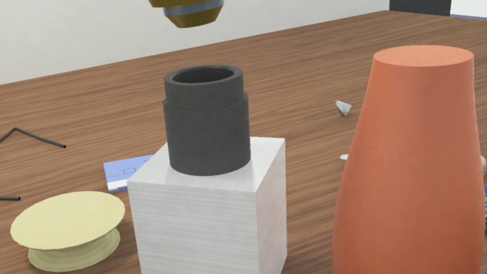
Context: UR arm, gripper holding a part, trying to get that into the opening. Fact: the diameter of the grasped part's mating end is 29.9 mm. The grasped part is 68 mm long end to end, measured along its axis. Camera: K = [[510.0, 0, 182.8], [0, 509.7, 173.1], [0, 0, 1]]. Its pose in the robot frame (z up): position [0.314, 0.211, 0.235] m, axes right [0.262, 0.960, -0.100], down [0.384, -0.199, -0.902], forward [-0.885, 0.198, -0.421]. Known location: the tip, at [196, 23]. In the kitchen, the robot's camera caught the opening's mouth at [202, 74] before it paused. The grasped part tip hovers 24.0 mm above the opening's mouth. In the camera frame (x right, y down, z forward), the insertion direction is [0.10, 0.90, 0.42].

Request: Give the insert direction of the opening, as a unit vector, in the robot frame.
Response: [0.00, 0.00, -1.00]
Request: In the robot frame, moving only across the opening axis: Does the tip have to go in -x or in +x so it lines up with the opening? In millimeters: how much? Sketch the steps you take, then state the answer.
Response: Move right ≈ 1.0 mm, along [0.28, 0.96, 0.00]
Move away from the camera ≈ -5.7 mm, along [-0.96, 0.28, 0.00]
x: 1.0 × 0.28 + -5.7 × -0.96 = 5.8 mm
Answer: 5.8 mm +x
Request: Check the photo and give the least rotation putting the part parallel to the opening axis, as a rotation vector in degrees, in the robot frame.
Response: [-5, 2, 0]
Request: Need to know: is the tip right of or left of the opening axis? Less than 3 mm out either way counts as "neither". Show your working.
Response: Tip at [196, 23], opening at [202, 74]
Gap along the axis ≈ 24.0 mm
Pushed straight in, it lands at [200, 71]
Its miss has a component of 2.0 px left
Scale that way ≈ 1.97 px/mm
Offset = 2.0 / 1.97 = 1.0 mm
Answer: neither
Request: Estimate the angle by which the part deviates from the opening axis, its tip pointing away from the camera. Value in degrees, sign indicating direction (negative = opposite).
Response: 0
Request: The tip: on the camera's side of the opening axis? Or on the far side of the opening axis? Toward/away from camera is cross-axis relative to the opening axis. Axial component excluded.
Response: Far side
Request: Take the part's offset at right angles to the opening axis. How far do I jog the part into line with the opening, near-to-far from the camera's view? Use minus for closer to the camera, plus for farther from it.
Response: -5.7 mm
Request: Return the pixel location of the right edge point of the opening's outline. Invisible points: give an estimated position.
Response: [233, 71]
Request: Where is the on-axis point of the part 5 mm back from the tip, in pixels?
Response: [194, 13]
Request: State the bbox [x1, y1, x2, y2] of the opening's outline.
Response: [172, 66, 233, 82]
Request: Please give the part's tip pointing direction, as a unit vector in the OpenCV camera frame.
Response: [0.18, 0.89, 0.41]
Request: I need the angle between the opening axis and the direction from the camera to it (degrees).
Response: 76
